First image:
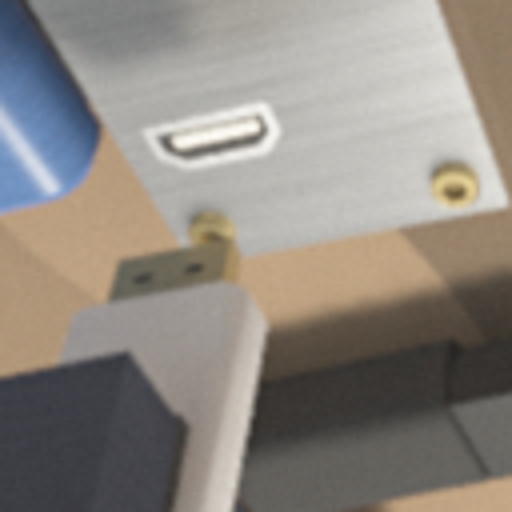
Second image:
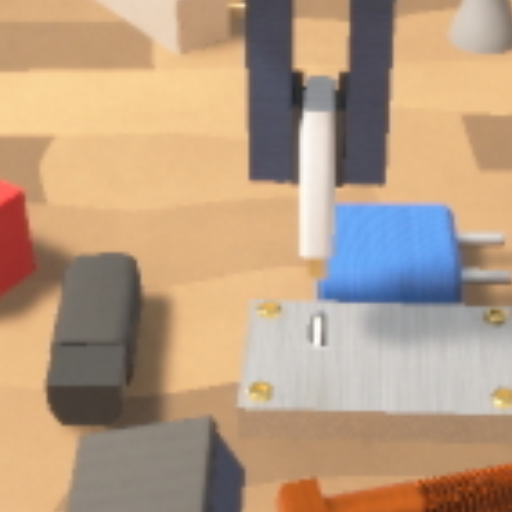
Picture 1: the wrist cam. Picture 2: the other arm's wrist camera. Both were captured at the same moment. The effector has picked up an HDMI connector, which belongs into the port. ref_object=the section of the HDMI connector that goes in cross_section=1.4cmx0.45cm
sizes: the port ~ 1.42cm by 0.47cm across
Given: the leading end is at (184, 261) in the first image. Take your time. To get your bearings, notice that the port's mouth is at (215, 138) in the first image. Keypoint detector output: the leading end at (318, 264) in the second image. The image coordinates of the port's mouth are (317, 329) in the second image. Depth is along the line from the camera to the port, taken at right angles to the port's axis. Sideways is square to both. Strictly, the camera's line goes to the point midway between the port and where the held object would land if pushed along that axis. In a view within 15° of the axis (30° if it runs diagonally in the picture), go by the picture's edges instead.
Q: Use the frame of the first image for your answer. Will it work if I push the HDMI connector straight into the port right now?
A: Yes. It's lined up and straight, so push it straight in.
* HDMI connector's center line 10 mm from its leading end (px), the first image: (168, 325)
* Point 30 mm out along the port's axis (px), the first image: (171, 315)
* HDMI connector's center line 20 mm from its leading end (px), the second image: (318, 199)
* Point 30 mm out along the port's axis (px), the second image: (318, 237)
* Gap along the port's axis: 0.022 m
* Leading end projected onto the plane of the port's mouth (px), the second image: (317, 329)
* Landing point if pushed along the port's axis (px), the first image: (215, 138)
